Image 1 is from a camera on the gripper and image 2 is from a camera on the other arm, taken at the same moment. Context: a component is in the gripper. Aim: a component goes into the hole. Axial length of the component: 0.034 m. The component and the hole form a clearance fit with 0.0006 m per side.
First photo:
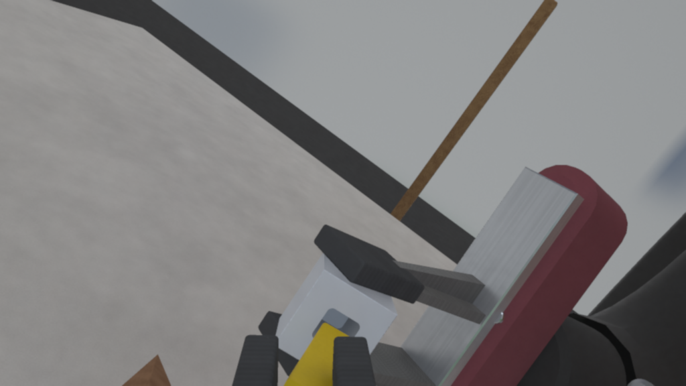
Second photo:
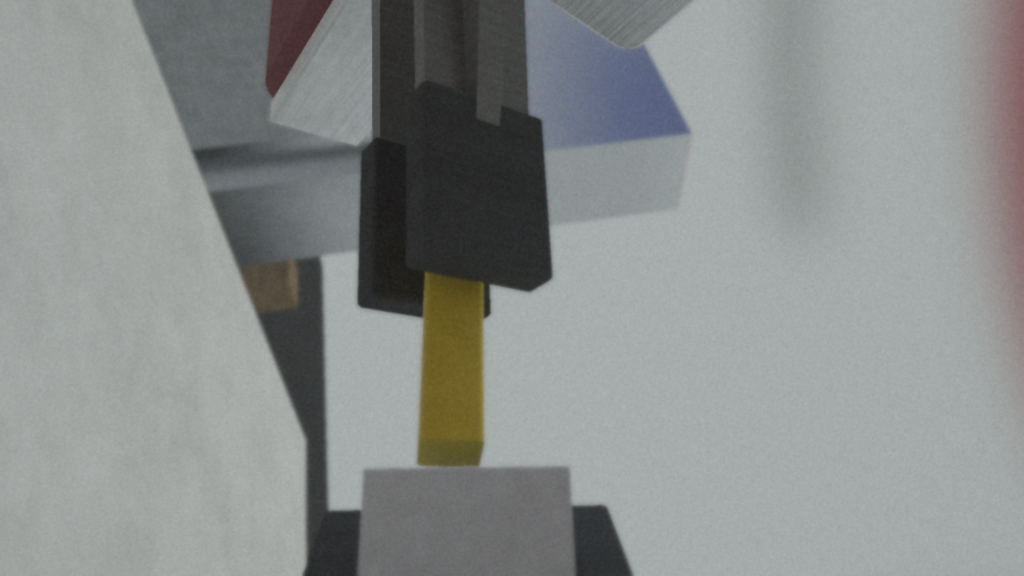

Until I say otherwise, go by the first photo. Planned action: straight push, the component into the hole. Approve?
No. Swing the component's back end 10 degrees right and 7 degrees away from the camera, pivoting on its tip. Turn it 5 degrees clockwise, as seen from its back end. Shift the component 1 mm right and 2 mm towards the camera. Then slide it straight in.

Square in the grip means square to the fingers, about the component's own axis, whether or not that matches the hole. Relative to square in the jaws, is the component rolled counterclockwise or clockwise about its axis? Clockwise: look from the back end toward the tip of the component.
clockwise
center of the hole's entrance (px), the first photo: [336, 331]
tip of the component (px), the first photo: [330, 344]
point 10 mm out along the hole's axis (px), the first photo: [336, 349]
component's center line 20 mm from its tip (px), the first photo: [313, 377]
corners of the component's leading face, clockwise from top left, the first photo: [323, 321], [353, 338], [337, 367], [308, 350]
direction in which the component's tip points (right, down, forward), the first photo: [0.14, -0.04, 0.99]
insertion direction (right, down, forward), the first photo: [-0.03, -0.16, 0.99]
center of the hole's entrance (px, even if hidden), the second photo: [467, 483]
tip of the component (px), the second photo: [449, 453]
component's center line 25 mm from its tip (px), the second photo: [452, 288]
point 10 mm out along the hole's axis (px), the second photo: [467, 403]
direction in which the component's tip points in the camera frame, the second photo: [0.03, 0.81, -0.59]
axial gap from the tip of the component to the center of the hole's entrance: 4 mm
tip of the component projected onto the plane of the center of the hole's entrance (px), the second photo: [449, 484]
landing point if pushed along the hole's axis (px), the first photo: [330, 337]
